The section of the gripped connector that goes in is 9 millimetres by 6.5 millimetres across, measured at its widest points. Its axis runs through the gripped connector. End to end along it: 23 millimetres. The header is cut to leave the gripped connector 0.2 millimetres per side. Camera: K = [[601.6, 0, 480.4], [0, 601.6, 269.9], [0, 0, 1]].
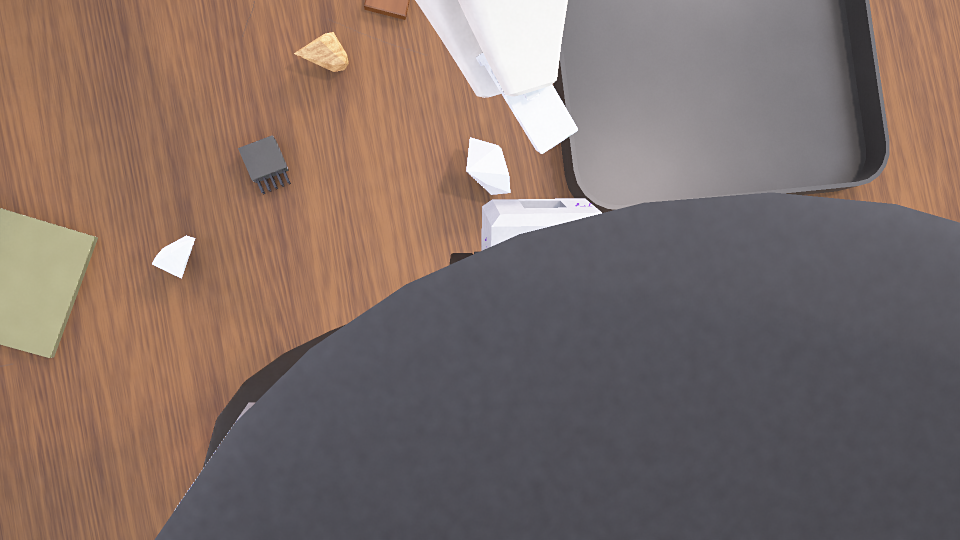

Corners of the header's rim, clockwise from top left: (518, 200), (560, 200), (567, 207), (524, 208)
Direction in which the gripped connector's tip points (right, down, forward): [0.54, 0.79, 0.29]
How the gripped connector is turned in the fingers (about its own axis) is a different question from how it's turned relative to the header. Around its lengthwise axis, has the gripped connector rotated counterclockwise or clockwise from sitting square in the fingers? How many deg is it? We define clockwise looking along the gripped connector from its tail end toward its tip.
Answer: Clockwise, 19°
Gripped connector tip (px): (557, 141)
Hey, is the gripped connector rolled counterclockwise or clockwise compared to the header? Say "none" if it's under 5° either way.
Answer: none
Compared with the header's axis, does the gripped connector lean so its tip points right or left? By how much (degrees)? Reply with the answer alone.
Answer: Right, 33°
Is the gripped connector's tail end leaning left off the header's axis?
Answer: Yes
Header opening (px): (542, 204)
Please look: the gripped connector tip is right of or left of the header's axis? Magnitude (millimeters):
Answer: Right, 2 mm
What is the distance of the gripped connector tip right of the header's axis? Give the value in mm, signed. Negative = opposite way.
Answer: +2
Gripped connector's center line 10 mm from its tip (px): (532, 99)
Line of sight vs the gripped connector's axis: 79°
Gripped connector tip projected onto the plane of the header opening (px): (553, 203)
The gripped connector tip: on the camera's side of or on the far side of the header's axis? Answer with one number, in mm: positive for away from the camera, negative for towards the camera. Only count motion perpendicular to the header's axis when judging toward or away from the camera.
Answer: +1
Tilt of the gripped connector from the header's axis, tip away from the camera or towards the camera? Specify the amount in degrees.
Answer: Away, 5°
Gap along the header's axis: 14 mm
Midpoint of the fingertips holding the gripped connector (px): (515, 91)
